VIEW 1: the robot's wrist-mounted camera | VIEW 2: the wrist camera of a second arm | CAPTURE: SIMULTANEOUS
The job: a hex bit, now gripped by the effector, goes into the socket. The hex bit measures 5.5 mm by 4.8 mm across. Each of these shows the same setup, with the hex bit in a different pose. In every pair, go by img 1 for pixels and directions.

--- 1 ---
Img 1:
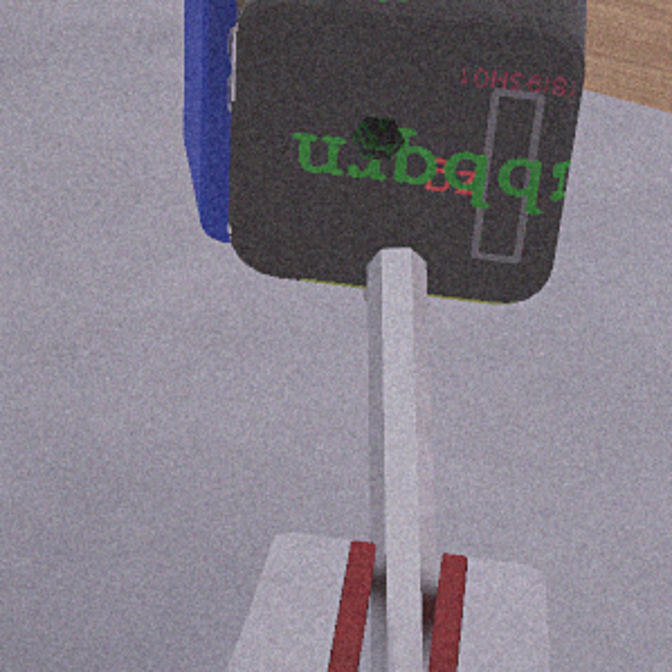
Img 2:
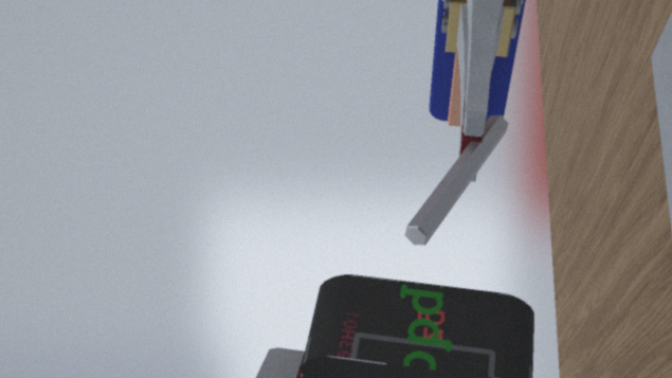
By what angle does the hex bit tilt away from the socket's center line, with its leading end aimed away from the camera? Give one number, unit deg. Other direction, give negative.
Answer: -18.9
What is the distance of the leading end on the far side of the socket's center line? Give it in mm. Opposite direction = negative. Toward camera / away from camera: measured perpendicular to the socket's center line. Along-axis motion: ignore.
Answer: -1.9
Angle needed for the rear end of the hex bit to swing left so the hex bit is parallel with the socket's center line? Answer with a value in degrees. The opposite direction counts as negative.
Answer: 9.9
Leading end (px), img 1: (396, 261)
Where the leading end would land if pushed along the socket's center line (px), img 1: (420, 131)

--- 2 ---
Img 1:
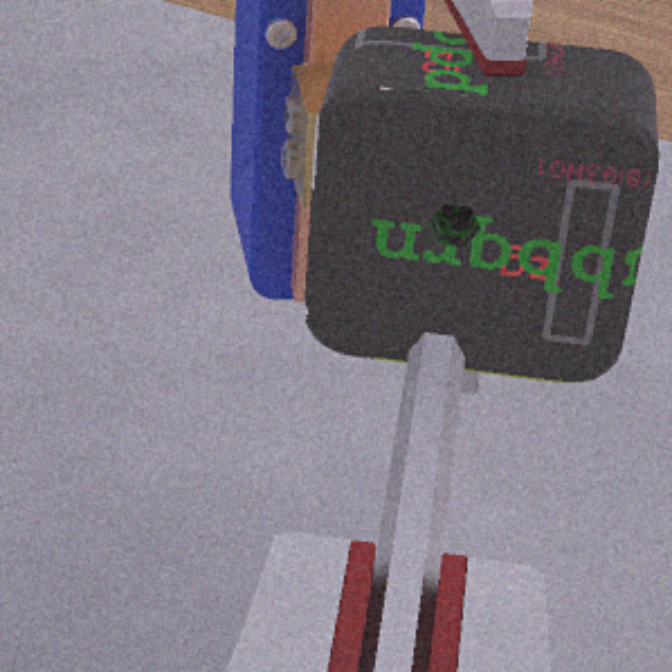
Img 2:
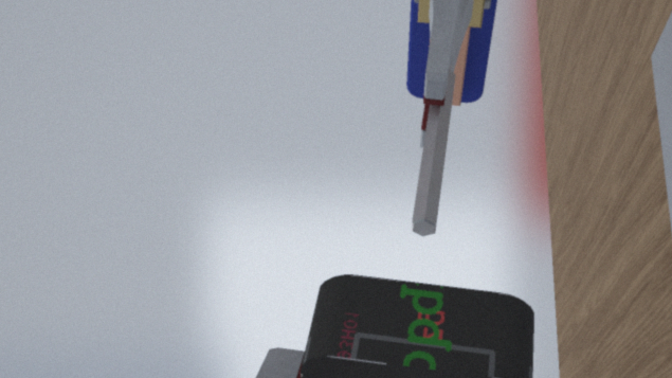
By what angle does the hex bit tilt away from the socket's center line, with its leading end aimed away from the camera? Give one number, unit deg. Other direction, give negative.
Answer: 0.0
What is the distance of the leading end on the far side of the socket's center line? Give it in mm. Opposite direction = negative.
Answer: 0.0
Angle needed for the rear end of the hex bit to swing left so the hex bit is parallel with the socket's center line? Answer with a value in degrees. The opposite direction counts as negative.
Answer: 0.0
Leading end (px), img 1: (437, 352)
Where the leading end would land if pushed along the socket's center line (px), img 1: (454, 226)

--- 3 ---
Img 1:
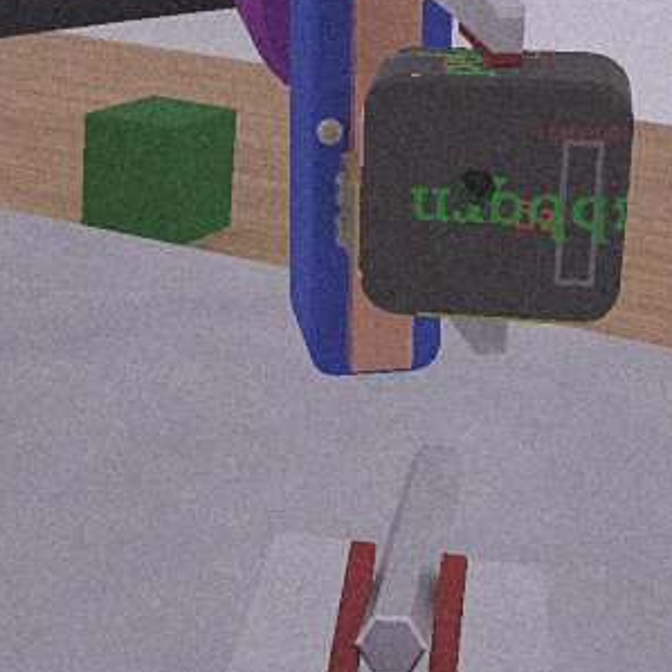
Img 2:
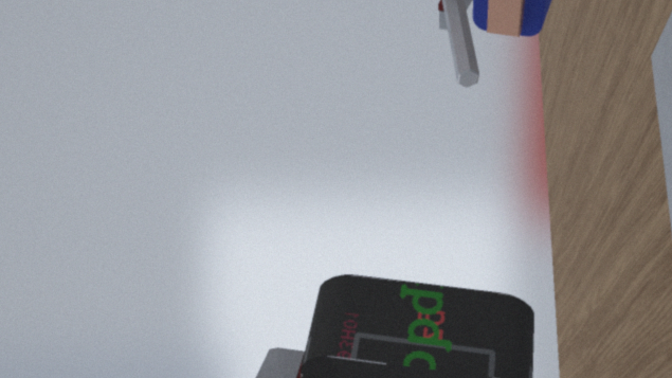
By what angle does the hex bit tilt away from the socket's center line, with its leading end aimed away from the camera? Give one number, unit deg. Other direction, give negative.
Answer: 11.4
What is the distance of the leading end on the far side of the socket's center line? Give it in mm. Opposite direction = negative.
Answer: 5.3
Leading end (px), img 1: (436, 466)
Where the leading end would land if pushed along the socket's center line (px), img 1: (476, 225)

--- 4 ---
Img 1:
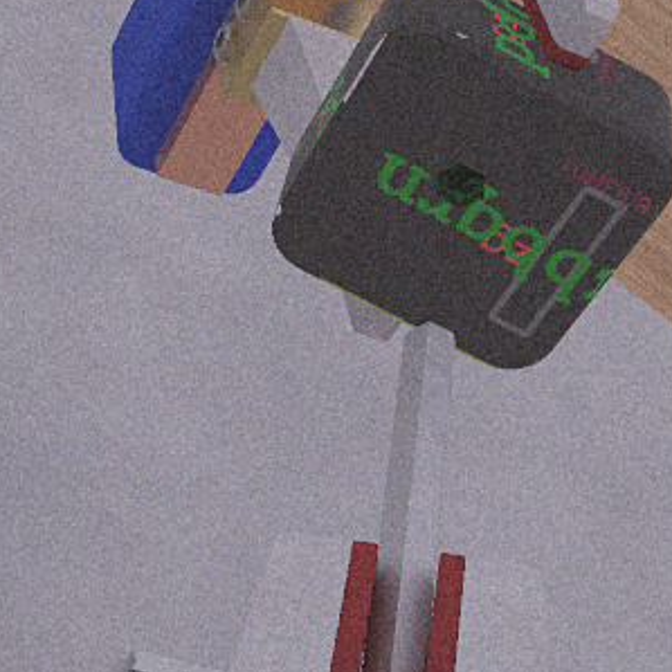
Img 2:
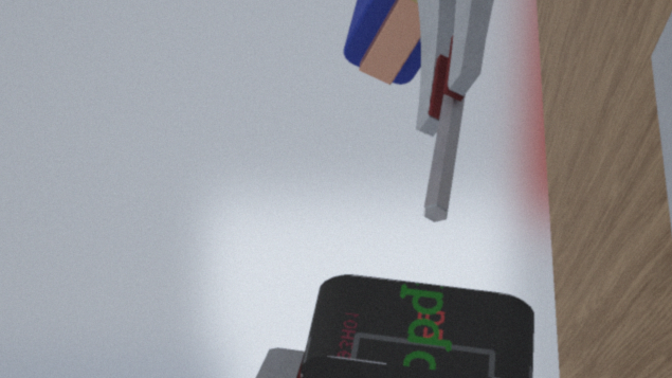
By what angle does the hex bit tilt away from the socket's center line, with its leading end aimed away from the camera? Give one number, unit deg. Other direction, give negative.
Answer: -1.9
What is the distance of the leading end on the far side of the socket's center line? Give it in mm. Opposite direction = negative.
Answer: 1.7
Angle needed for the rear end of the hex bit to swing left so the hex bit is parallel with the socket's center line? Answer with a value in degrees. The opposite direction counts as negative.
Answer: 1.2
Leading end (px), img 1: (430, 342)
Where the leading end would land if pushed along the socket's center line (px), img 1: (451, 198)
